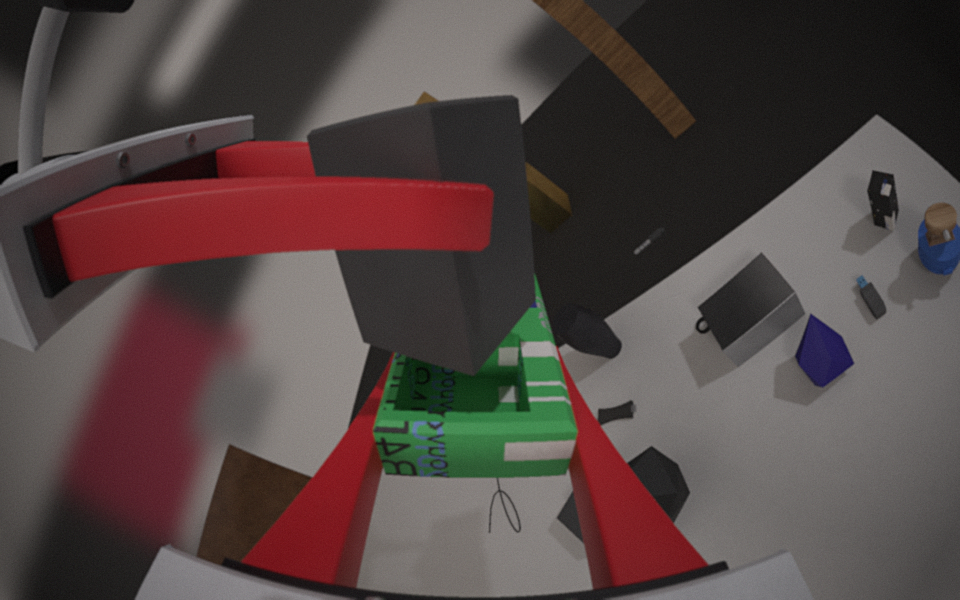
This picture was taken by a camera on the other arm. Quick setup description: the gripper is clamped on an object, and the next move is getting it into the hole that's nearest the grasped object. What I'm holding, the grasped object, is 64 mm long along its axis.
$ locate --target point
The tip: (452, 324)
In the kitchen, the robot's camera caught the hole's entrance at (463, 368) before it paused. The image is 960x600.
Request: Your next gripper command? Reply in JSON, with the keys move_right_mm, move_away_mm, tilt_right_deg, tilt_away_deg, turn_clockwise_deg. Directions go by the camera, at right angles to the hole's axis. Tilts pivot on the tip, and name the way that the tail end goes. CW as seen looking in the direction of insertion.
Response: {"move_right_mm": 3.0, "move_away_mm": -2.9, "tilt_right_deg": 7, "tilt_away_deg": -1, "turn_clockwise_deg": -30}
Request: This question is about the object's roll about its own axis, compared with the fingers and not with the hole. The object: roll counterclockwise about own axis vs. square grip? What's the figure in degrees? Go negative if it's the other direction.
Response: -30
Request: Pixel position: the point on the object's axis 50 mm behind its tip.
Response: (422, 159)
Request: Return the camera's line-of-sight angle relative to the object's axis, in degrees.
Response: 58 degrees
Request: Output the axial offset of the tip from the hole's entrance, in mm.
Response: 15 mm
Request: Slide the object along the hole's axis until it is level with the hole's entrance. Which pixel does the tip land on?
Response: (454, 363)
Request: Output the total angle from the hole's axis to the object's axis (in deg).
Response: 7 degrees
